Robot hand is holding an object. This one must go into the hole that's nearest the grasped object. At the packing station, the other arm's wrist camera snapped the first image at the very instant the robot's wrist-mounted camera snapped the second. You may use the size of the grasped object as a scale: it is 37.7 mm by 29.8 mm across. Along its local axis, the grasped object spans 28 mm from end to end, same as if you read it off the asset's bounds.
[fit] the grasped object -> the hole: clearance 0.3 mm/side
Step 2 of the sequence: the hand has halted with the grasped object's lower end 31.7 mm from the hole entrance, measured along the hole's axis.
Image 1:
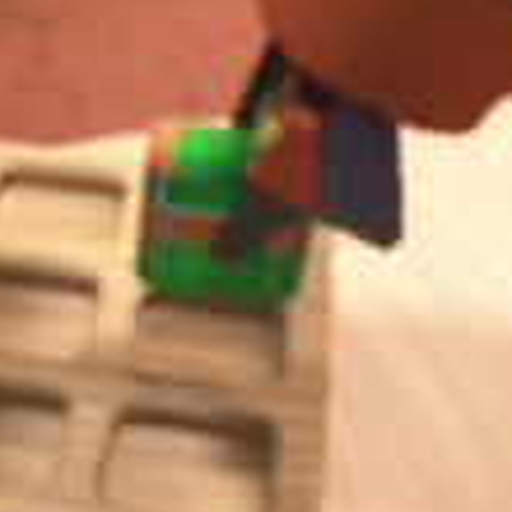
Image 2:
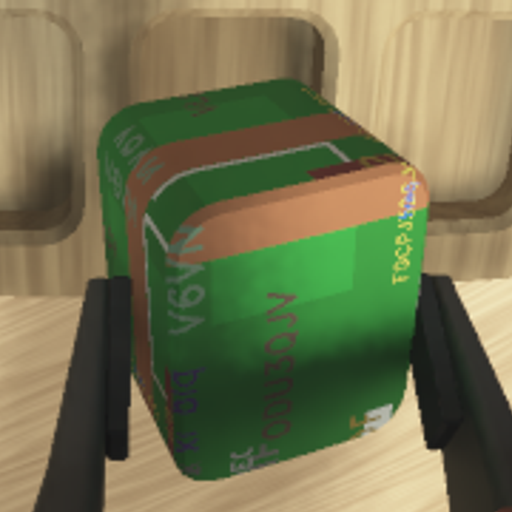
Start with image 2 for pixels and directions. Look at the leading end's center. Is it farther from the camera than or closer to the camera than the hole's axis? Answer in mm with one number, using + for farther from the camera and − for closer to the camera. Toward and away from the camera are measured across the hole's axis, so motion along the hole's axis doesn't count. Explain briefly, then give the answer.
Image 2: leading end at (211, 220), hole at (232, 132)
Image 1: leading end at (216, 262), hole at (209, 330)
Let g be the gap along the axis, d the offset away from image 2's camera, and s the offset to the right in image 2
s ≈ -7.0 mm
In image 2 it looks 9.8 mm out along the axis: 0.41 g + 0.91 d + 0.05 s = 9.8
In image 1 it looks 15.8 mm out along the axis: 0.68 g + 0.25 d + 0.69 s = 15.8
Solving: g = 31.4 mm, d = -3.0 mm
=> -3.0

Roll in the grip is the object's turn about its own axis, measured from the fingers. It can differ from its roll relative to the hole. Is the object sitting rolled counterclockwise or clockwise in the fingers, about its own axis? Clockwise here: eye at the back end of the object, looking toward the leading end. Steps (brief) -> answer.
Across its leading end, its midline runs from (109, 241) to (306, 199)
Square in the fingers, that would run from (109, 234) to (306, 205)
So it's rolled about 4° counterclockwise
=> counterclockwise

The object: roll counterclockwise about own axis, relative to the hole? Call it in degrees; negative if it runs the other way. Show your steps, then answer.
Across its leading end, its midline runs from (109, 241) to (306, 199)
Matched to the hole, that would run from (109, 233) to (306, 206)
So it's rolled about 5° counterclockwise
=> 5

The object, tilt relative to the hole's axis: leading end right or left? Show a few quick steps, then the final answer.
Leading end at (211, 220)
20 mm back along its center line: (273, 300)
If it were straight, that would be at (233, 301)
The difference has a component of 38.5 px right
At about 8.82 px/mm, that's 38.5 / 8.82 = 4.4 mm
Its back end leans asin(4.4 / 20) = 13° that way, so its leading end points left
=> left

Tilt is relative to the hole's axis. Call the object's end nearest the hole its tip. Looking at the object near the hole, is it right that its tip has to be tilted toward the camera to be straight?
No

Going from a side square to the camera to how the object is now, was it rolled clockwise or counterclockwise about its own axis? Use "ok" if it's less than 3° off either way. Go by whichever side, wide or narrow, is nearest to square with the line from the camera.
clockwise
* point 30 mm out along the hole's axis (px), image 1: (220, 245)
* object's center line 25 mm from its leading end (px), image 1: (231, 165)
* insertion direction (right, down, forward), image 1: [-0.04, 0.71, 0.71]
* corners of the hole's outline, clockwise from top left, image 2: (142, 20), (330, 20), (311, 231), (138, 235)
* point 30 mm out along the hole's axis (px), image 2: (265, 216)
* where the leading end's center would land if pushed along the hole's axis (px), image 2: (186, 130)
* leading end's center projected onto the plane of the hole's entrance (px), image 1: (204, 352)
